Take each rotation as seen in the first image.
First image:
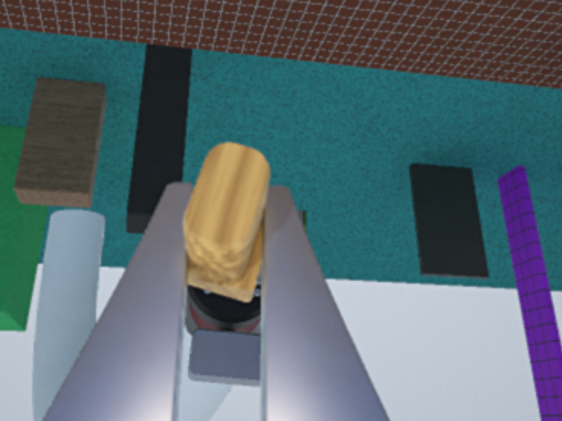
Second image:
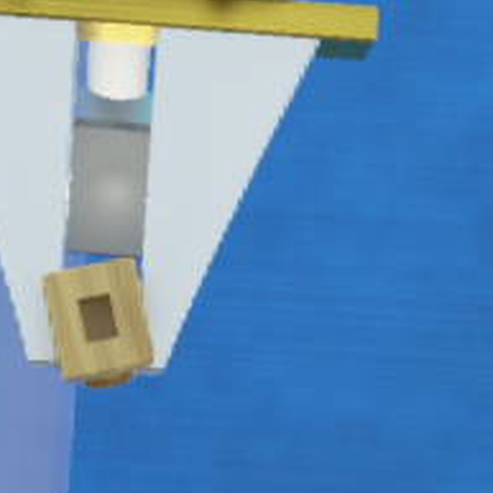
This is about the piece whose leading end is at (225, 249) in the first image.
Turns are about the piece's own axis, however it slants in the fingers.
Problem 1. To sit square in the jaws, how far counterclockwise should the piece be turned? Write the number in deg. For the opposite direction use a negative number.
15
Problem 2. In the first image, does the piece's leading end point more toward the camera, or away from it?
away
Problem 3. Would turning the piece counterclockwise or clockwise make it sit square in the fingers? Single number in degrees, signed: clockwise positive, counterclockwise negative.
-15
